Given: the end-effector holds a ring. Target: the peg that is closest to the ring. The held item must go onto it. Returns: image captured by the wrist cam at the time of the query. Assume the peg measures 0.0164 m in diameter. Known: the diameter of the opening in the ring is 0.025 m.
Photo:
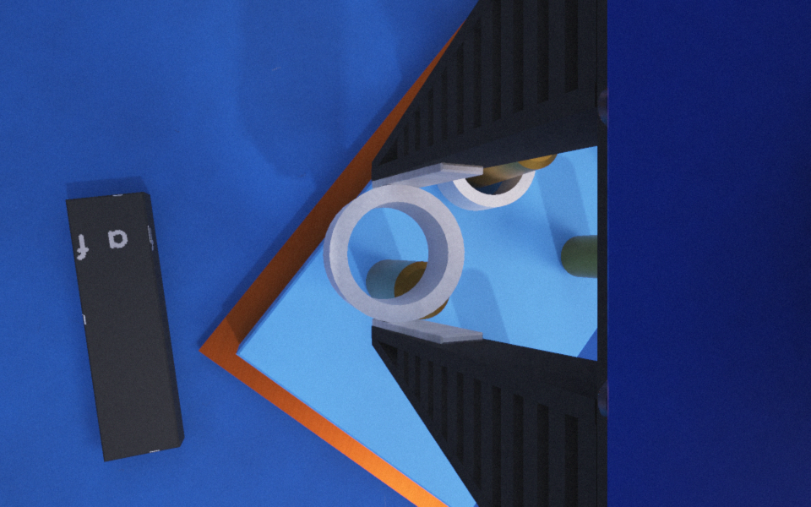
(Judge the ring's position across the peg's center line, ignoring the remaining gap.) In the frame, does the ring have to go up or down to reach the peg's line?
It has to go down in the frame.

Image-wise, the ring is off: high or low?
High

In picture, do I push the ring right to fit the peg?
Yes
